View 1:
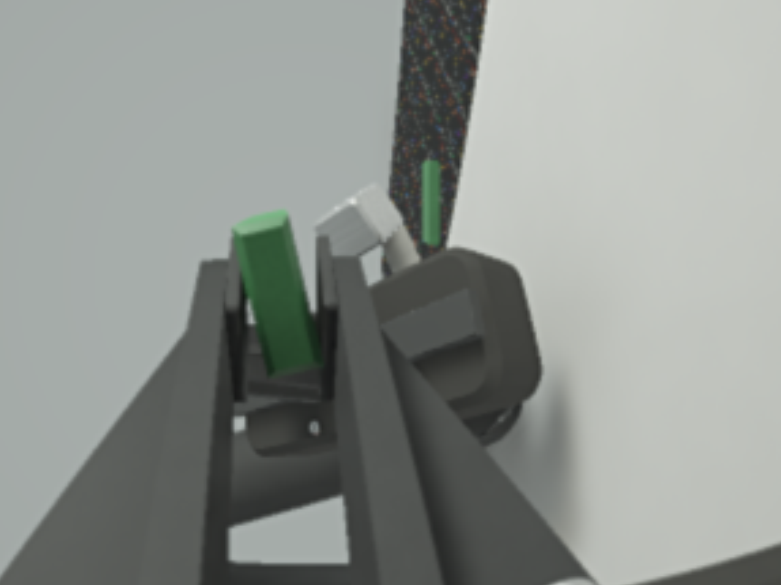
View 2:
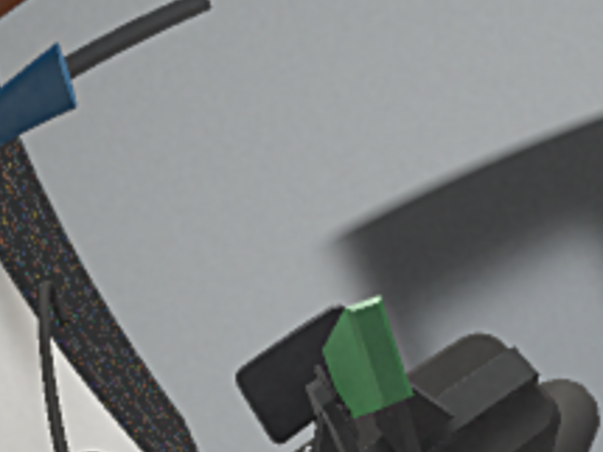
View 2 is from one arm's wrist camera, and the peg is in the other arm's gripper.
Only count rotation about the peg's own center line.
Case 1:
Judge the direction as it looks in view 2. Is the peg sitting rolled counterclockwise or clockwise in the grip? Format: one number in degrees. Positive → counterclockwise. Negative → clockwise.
-12
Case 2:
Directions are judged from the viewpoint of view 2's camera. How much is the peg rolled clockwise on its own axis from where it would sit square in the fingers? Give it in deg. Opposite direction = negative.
12
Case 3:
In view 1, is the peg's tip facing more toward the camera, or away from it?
away
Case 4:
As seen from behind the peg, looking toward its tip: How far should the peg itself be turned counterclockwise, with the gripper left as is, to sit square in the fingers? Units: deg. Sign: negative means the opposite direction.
-12
